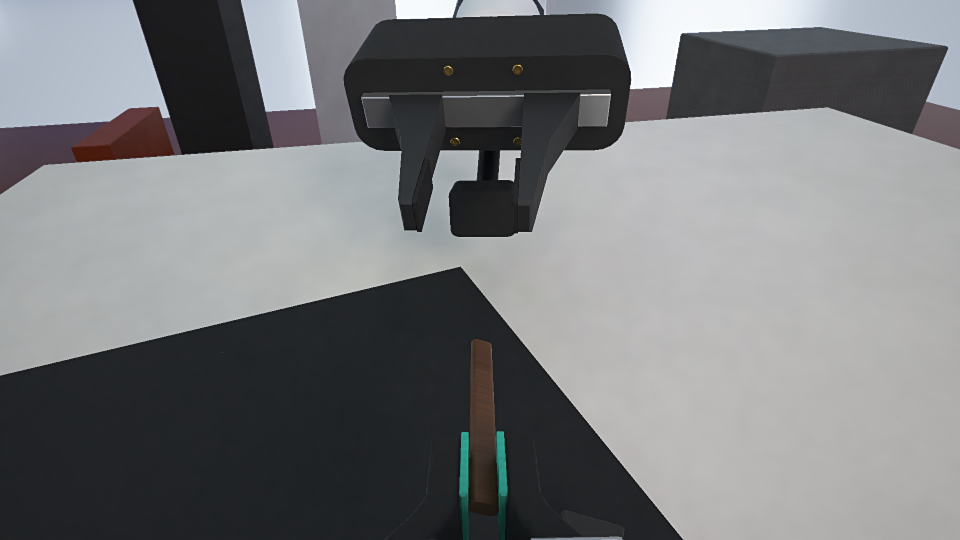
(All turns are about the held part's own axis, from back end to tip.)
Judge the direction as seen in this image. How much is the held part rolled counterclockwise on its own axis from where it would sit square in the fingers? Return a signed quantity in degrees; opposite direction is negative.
-19.0
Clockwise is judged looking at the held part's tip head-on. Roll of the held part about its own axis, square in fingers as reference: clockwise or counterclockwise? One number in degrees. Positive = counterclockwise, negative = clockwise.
19.0
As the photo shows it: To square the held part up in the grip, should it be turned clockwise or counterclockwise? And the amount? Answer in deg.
19.0° counterclockwise
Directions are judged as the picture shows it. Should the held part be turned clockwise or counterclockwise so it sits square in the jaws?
Counterclockwise
